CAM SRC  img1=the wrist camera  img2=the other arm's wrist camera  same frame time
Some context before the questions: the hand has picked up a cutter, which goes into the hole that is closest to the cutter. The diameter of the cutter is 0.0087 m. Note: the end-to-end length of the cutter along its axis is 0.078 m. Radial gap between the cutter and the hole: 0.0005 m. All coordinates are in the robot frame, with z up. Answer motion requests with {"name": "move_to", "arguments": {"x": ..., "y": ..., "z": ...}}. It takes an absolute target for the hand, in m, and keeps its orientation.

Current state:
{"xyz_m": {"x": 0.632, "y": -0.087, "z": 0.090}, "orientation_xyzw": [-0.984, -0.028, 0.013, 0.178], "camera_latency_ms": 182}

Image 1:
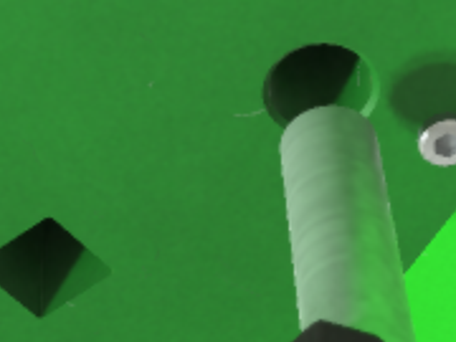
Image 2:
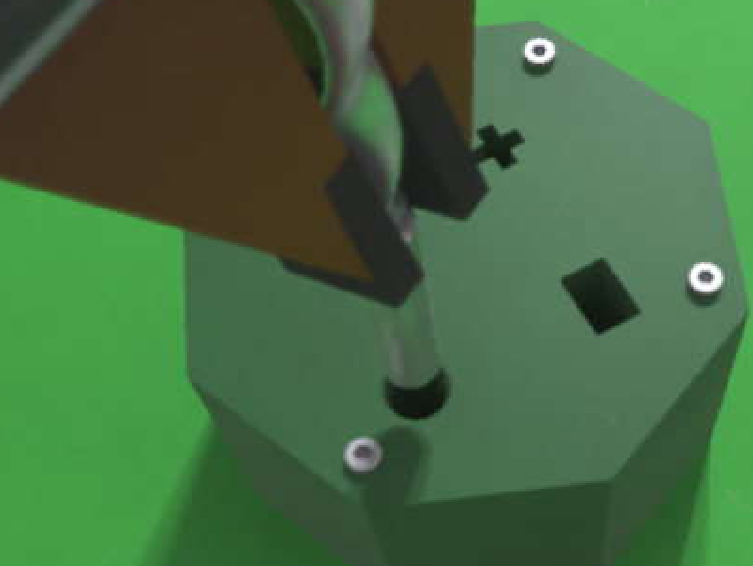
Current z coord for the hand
0.090
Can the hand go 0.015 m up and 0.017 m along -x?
{"name": "move_to", "arguments": {"x": 0.615, "y": -0.087, "z": 0.105}}
